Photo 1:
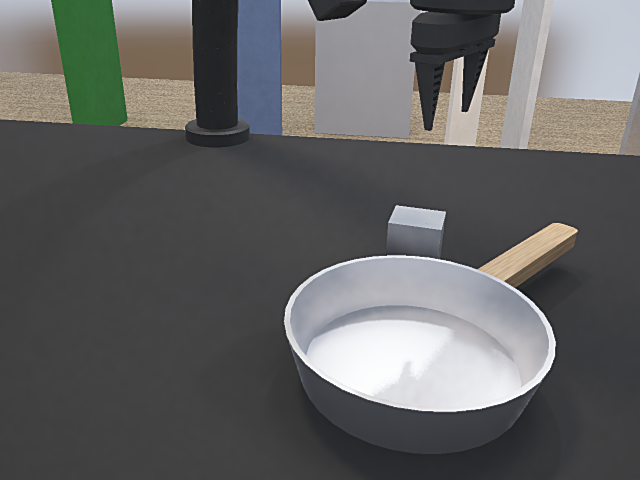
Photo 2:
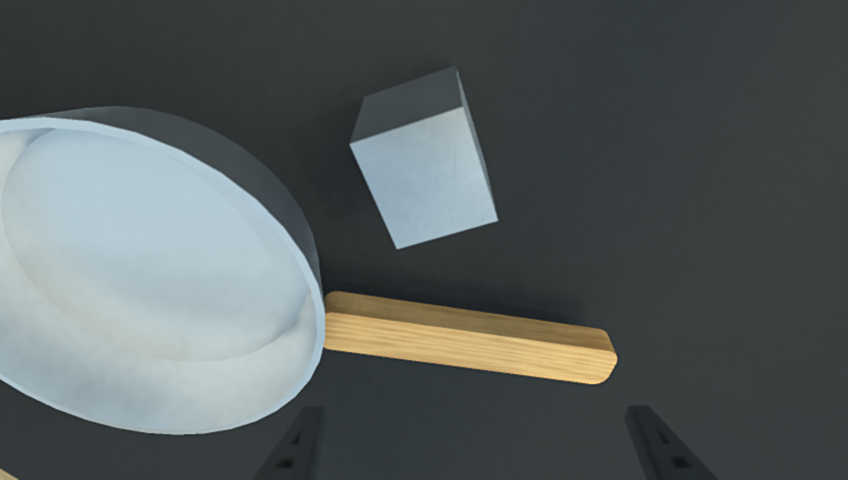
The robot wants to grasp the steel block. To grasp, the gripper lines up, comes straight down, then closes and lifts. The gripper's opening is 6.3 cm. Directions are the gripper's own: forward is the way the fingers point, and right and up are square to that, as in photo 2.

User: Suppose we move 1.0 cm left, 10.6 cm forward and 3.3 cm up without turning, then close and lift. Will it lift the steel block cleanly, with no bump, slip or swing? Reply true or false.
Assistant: false

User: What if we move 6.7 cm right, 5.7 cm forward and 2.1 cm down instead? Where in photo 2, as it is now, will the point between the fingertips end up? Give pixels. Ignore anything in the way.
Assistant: (664, 308)

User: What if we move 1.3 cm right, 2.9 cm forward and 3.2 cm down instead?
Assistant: (507, 401)
